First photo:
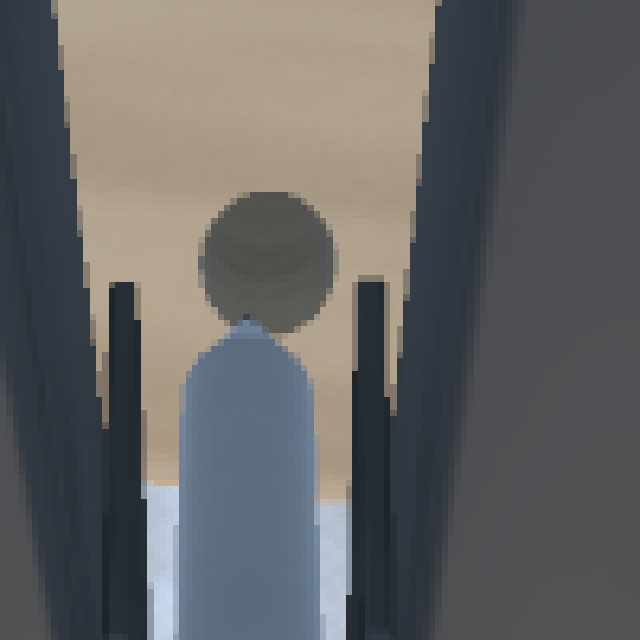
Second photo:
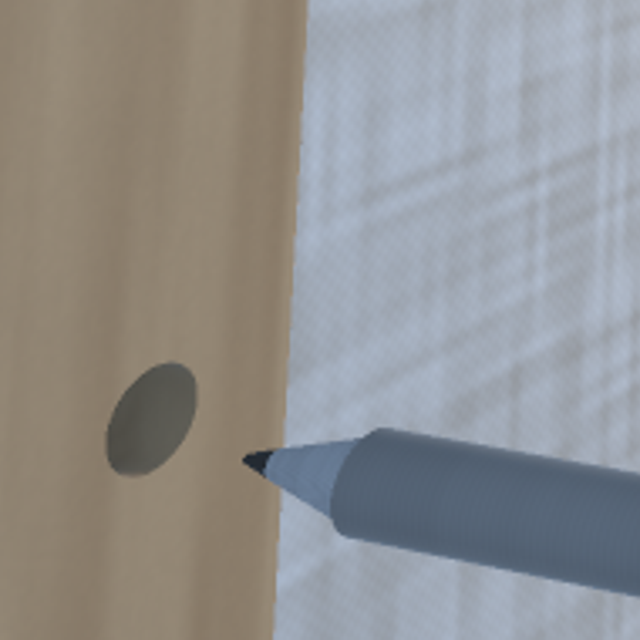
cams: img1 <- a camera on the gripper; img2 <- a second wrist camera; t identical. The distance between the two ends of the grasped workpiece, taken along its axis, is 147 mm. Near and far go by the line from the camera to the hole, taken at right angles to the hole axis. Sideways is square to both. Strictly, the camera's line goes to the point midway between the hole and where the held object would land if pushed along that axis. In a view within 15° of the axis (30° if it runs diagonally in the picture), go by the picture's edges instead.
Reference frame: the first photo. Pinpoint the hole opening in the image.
[267, 264]
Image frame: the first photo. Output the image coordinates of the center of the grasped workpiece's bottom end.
[247, 321]
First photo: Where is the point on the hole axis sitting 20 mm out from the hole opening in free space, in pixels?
[269, 401]
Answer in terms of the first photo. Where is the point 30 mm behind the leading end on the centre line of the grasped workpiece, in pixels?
[247, 549]
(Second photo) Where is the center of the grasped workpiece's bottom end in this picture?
[247, 458]
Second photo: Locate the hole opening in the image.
[152, 419]
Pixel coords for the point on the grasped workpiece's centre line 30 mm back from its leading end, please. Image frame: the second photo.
[571, 520]
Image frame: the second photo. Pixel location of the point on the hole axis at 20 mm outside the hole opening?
[353, 457]
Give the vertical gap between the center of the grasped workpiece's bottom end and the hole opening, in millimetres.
10 mm
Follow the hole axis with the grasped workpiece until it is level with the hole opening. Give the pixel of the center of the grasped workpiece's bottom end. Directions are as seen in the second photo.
[146, 439]
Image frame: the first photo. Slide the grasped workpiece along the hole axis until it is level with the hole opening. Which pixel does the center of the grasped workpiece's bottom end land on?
[246, 253]
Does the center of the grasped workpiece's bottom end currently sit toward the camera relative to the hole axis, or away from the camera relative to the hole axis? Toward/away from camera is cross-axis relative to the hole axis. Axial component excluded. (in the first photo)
Toward
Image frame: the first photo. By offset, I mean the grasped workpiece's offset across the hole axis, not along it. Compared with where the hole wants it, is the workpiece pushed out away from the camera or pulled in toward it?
Pulled in
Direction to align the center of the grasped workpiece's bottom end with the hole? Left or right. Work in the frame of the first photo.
Right
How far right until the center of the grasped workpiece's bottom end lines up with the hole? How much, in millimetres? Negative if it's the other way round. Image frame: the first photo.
1
